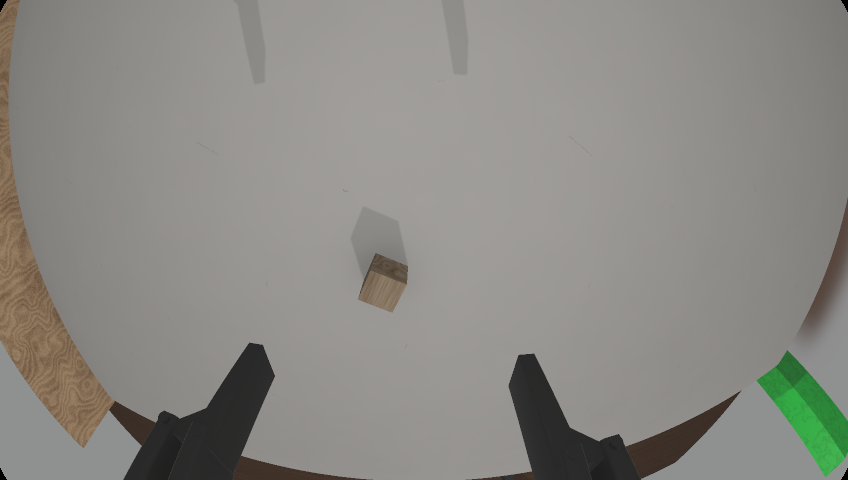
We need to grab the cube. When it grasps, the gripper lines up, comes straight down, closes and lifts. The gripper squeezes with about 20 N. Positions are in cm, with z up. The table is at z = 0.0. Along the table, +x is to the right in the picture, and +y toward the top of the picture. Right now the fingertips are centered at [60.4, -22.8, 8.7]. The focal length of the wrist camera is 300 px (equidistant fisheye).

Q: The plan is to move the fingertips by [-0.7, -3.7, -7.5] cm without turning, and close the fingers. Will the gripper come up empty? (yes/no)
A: yes
